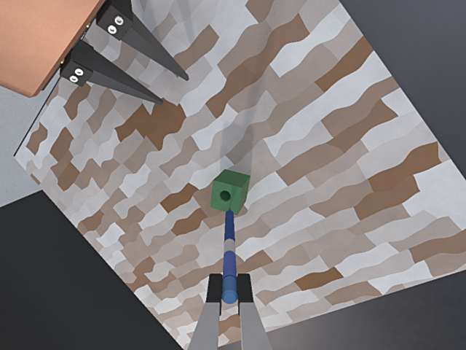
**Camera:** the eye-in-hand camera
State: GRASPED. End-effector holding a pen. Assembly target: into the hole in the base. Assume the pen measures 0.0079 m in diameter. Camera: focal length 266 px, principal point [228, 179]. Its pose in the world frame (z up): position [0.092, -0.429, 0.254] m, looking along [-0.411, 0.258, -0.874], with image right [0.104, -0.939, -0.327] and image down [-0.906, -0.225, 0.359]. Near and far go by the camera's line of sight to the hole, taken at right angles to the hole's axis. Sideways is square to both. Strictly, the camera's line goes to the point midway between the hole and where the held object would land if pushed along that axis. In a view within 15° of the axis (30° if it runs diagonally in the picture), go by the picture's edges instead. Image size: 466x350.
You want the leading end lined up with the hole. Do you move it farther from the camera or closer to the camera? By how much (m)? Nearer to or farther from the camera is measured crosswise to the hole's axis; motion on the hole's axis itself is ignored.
0.007 m closer
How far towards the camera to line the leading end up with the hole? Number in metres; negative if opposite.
0.007
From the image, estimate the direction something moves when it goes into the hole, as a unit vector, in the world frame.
[0.00, 0.00, -1.00]
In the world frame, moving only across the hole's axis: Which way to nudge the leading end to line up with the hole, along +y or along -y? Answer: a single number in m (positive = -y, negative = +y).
-0.006
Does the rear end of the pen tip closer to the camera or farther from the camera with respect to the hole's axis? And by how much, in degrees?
19° closer
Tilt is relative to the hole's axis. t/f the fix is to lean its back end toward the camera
false
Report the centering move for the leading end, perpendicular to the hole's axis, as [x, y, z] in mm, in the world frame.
[11.2, 6.2, 0.0]
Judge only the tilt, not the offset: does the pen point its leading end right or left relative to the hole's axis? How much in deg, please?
10° left
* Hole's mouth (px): [224, 196]
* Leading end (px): [229, 207]
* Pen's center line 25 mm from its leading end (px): [229, 216]
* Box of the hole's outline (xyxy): [219, 190, 230, 201]
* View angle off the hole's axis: 32°
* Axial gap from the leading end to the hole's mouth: 0.000 m
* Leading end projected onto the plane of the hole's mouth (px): [229, 207]
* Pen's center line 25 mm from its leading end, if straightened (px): [220, 220]
